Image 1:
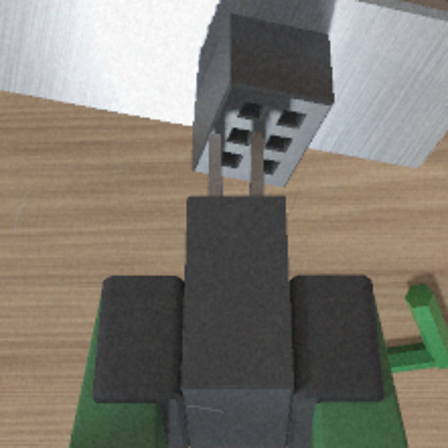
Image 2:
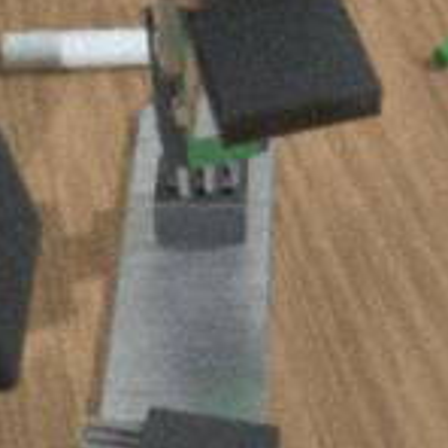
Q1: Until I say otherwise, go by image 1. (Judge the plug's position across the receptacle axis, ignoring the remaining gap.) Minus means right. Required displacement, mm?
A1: -3 mm
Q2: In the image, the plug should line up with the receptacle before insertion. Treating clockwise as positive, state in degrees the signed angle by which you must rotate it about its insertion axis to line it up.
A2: +17°
